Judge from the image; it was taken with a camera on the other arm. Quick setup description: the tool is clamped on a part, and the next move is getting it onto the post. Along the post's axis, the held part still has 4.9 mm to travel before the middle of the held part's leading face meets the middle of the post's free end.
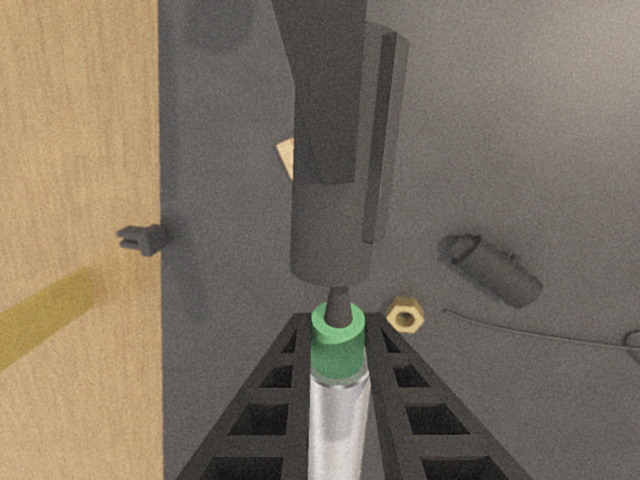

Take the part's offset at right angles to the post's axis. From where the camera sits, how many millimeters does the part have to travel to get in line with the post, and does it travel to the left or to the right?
2.3 mm, to the right

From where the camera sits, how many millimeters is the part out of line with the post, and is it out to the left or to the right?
2.3 mm, to the left

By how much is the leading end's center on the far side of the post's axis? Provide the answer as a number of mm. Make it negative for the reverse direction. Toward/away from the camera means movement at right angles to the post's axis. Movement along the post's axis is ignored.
0.6

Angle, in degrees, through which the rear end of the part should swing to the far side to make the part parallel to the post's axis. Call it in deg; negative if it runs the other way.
-13

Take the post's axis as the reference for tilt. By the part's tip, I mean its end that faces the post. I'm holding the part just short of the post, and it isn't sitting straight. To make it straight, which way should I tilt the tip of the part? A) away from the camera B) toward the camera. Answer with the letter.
A
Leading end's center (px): [329, 269]
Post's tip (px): [339, 288]
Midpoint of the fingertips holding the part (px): [337, 158]
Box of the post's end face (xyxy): [329, 283, 348, 294]
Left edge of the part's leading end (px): [289, 266]
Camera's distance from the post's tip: 7.7 cm
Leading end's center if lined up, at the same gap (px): [339, 271]
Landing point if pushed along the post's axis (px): [329, 286]
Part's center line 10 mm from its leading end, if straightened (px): [329, 231]
